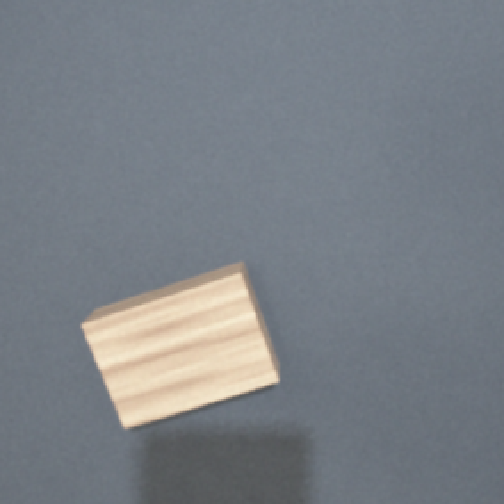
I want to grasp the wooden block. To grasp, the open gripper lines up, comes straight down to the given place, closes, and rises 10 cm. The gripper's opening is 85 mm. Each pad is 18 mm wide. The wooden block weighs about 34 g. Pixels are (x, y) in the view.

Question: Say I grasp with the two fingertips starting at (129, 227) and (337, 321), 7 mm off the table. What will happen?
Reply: It slips out as the fingers close.
